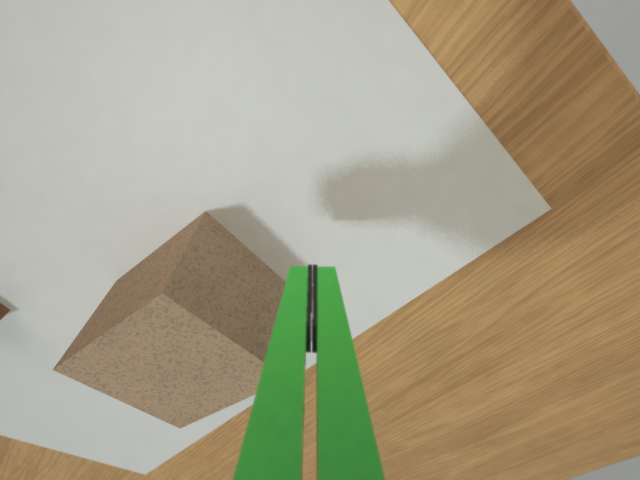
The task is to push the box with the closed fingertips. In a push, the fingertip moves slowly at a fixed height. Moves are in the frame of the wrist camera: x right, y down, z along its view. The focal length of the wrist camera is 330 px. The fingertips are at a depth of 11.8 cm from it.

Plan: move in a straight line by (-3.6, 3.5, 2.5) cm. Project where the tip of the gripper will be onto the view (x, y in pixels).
(231, 352)

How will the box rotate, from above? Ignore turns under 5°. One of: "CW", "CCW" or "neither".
CW

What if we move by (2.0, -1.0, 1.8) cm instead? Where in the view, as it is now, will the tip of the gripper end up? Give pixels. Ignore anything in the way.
(362, 249)

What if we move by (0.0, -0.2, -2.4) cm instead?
(308, 282)
